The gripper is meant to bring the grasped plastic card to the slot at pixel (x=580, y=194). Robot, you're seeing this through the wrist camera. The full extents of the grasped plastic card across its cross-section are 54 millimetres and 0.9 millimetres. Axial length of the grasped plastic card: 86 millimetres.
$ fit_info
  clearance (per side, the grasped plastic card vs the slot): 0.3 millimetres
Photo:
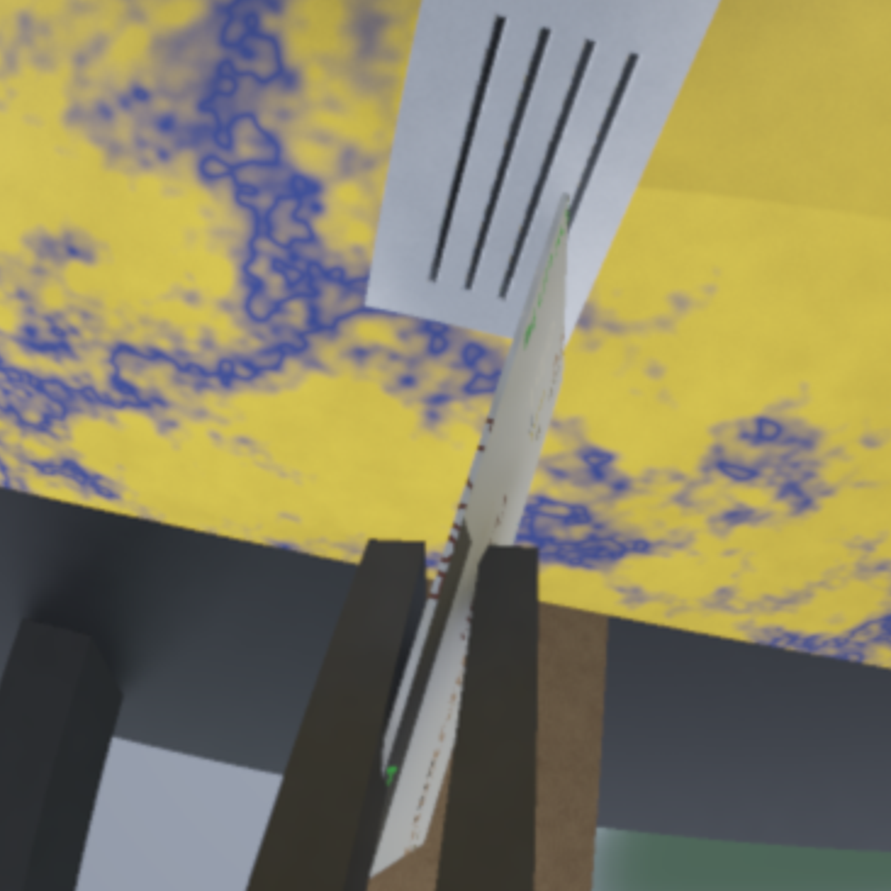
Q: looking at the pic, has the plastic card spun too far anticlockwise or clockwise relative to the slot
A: anticlockwise
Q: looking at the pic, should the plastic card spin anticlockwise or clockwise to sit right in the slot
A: clockwise
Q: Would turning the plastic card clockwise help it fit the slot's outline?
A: Yes.
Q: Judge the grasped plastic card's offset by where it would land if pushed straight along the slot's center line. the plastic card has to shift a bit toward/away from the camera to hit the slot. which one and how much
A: toward, 8.0 mm
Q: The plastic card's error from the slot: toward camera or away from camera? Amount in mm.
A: Away from camera, 8.0 mm.
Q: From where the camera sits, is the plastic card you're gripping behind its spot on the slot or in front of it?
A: Behind
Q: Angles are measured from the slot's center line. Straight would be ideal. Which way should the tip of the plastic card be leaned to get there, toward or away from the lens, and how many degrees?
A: Away from the lens, 17°
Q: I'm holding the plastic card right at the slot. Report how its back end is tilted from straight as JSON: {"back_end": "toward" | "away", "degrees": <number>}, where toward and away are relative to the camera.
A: {"back_end": "away", "degrees": 17}
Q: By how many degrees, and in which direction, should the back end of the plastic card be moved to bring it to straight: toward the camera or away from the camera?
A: 17°, toward the camera
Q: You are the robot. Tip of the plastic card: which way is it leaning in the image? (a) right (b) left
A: a
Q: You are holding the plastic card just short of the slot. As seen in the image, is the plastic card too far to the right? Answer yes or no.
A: No
